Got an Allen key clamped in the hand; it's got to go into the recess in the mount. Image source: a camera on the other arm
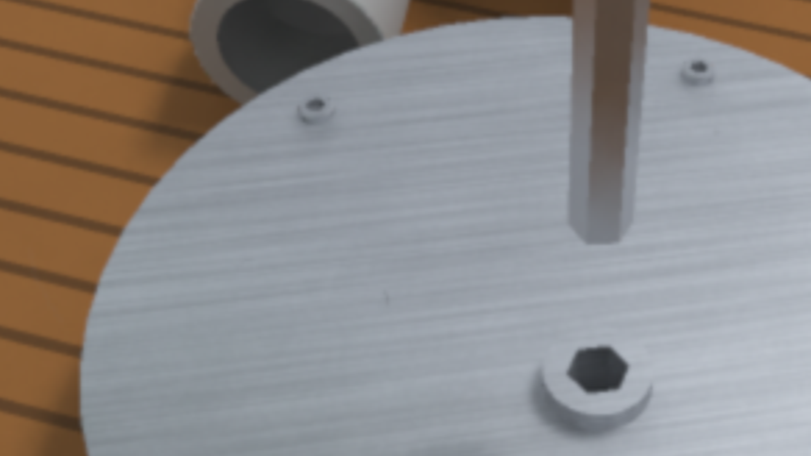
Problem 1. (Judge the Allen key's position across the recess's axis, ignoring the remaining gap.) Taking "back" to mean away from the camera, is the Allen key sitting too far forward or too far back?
too far forward
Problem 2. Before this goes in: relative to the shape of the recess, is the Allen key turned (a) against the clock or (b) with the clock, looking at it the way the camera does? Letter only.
b
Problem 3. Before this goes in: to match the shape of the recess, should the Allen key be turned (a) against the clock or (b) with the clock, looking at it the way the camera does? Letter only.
a
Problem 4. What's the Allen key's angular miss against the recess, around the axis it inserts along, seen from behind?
6 degrees clockwise
